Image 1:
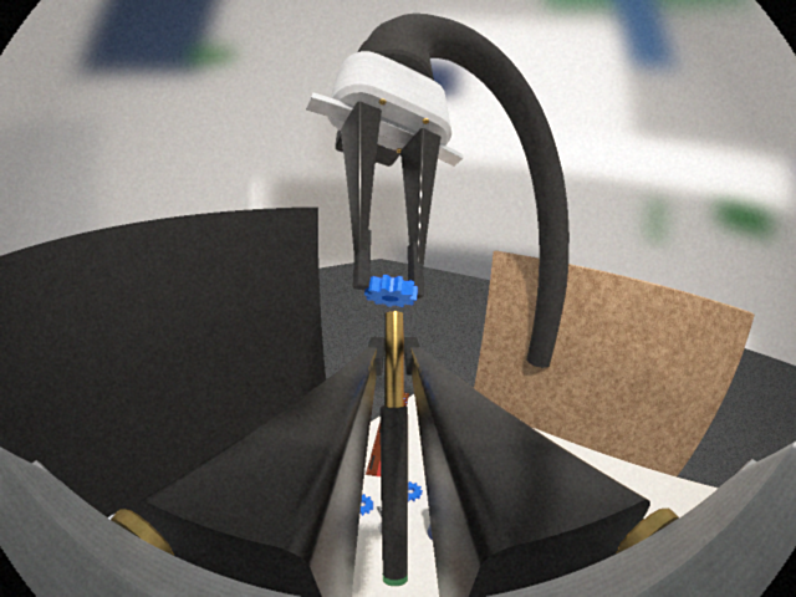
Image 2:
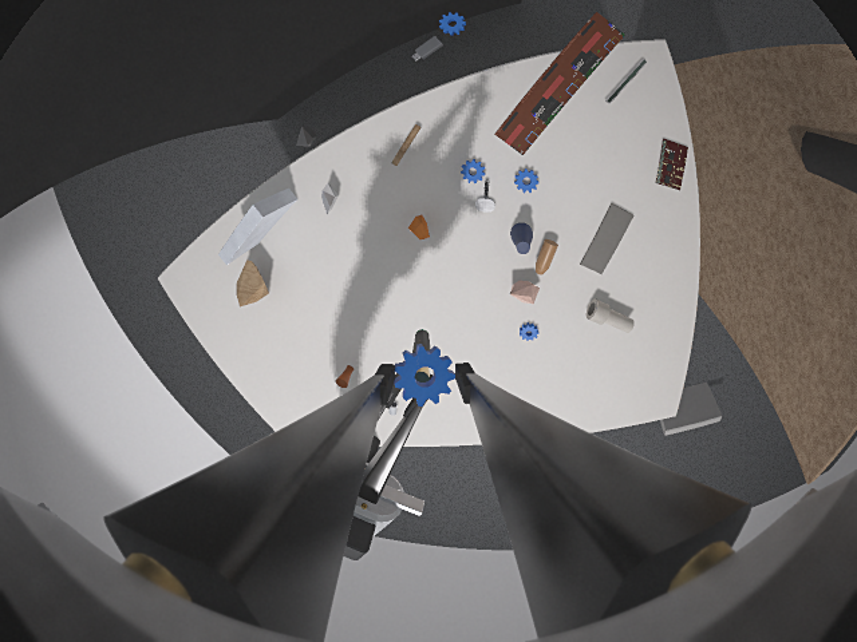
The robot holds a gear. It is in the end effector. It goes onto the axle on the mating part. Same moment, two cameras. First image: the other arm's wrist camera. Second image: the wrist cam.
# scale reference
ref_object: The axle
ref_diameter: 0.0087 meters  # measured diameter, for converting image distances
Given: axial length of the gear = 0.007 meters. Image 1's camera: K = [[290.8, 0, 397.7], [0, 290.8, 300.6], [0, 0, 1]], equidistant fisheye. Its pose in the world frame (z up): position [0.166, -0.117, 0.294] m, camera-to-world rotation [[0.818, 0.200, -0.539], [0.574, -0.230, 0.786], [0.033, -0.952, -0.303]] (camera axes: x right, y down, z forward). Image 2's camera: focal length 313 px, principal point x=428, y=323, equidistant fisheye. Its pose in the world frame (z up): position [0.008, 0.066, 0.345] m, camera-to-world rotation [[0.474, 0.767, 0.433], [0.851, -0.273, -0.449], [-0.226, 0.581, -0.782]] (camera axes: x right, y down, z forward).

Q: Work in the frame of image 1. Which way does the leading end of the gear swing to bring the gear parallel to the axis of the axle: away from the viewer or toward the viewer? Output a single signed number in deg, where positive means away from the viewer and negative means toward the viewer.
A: 3
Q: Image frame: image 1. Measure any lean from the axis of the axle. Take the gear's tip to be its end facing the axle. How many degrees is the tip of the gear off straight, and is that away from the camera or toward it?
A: 3°, toward the camera
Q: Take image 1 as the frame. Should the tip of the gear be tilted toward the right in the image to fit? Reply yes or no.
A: yes
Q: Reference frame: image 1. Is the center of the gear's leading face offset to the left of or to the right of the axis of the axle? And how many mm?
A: 1.9 mm left
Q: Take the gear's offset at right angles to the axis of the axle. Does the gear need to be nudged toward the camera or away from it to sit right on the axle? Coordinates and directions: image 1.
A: Toward it
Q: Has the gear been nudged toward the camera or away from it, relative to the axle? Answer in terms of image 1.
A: Away from it
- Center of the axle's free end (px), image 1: x=394, y=313
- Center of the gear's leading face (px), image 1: x=390, y=298
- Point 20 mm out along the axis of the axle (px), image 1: x=394, y=274
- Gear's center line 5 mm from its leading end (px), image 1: x=391, y=289
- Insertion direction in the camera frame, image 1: [0.00, 0.96, -0.27]
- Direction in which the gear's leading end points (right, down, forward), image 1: [-0.10, 0.94, -0.32]
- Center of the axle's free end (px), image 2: x=420, y=380
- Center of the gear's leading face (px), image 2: x=423, y=373
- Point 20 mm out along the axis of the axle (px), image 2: x=420, y=393
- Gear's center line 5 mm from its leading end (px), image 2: x=424, y=376
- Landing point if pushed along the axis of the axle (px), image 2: x=423, y=367
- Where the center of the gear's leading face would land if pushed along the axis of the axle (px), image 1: x=390, y=316
